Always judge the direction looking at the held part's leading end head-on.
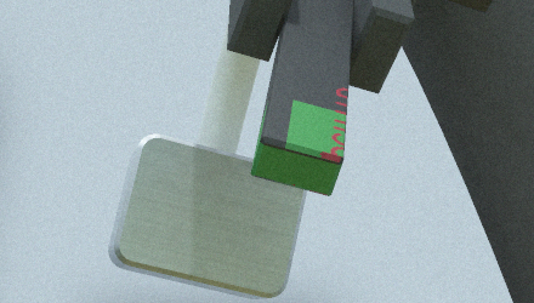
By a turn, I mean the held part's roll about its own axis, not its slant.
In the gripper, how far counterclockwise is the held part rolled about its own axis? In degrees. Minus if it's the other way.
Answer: +4
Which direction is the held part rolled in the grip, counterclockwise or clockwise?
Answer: counterclockwise
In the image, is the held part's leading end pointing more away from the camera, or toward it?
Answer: toward
